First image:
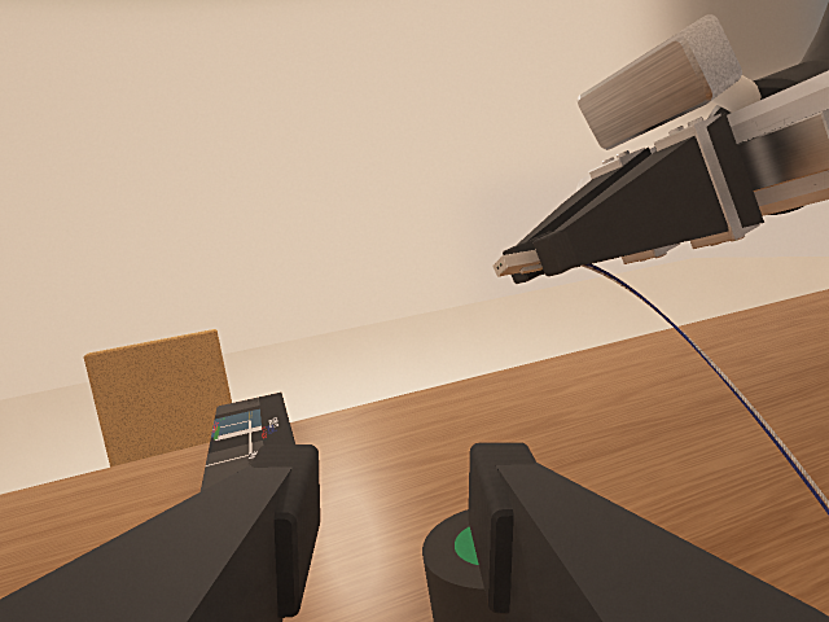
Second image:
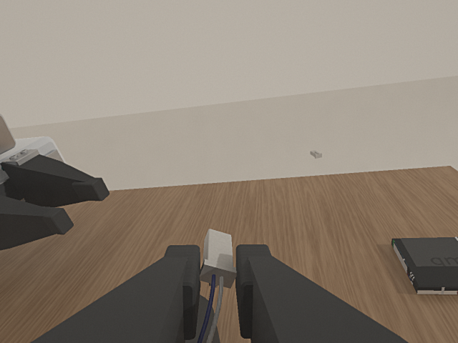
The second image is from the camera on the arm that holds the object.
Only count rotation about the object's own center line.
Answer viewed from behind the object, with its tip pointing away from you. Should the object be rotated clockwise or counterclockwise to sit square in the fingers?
Counterclockwise

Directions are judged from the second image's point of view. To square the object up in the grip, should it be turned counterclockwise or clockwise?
Counterclockwise

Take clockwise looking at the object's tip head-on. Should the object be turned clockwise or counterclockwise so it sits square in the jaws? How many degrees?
Clockwise, 19.3 degrees

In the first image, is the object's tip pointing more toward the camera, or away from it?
Toward

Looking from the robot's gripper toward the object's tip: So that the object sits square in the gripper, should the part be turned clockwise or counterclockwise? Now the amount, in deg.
Counterclockwise, 19.3 degrees
